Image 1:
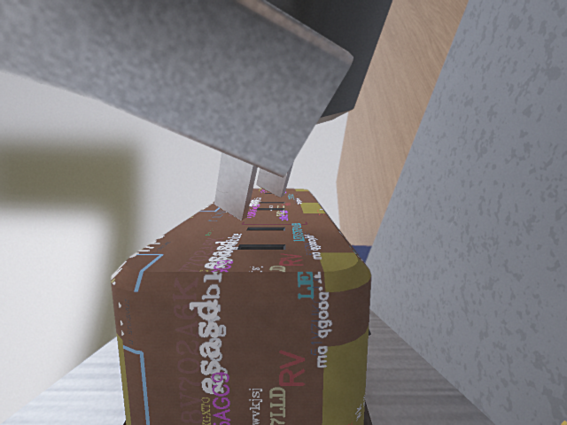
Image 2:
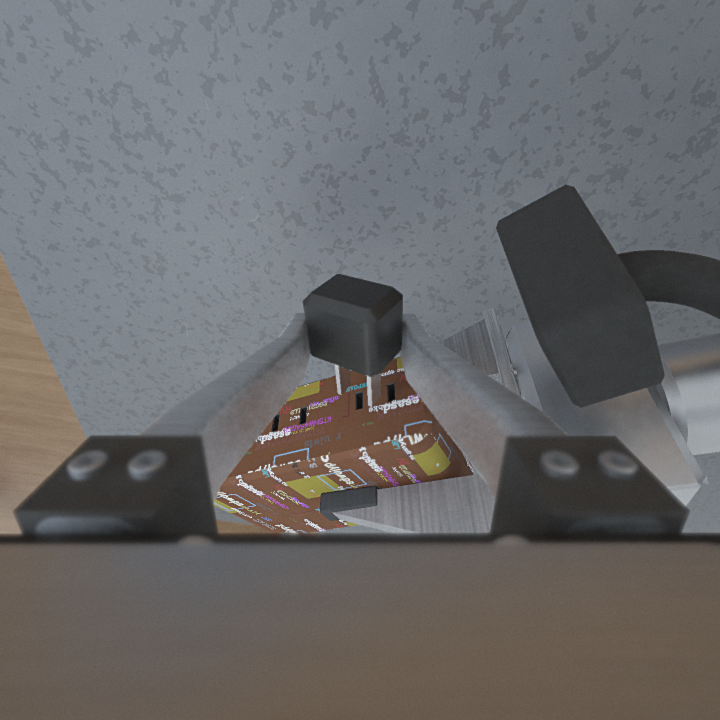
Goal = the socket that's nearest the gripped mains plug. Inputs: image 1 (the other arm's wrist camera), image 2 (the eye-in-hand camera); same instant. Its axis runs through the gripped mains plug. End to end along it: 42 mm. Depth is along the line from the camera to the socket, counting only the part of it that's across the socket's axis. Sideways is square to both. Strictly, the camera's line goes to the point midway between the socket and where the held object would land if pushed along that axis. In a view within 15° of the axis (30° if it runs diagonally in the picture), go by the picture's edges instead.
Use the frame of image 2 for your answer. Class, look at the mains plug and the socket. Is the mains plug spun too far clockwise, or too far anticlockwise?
clockwise
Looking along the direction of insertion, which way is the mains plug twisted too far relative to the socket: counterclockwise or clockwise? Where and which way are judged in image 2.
clockwise
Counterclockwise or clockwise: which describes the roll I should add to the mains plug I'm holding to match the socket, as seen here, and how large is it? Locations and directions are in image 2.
Counterclockwise, 29.5°.
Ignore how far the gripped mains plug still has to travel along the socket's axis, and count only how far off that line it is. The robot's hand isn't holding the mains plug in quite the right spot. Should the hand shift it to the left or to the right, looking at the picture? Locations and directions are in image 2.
It should shift it to the right.
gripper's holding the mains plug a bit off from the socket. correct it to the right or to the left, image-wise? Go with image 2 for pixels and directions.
to the right
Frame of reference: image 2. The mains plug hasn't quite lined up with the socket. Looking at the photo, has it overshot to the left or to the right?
It has overshot to the left.
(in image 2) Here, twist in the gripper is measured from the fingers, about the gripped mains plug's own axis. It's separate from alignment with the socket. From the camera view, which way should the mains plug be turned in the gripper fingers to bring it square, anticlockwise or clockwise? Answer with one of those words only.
anticlockwise
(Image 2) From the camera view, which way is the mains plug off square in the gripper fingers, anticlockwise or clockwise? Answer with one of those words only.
clockwise
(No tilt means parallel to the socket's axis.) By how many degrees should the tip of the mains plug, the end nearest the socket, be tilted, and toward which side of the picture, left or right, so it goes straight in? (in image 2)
25.7° to the right
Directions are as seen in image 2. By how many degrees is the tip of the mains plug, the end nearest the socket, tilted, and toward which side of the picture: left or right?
25.7° to the left
